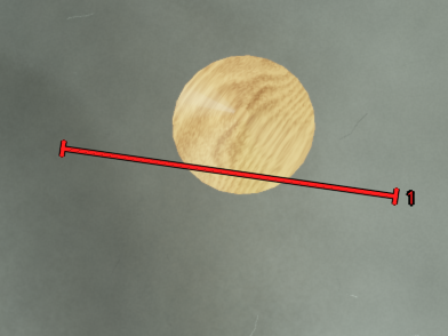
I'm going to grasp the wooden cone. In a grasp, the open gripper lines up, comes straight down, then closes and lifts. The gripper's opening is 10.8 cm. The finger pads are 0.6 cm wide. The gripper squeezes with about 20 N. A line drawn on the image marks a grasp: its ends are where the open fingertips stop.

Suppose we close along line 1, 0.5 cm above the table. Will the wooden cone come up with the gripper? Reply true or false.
false
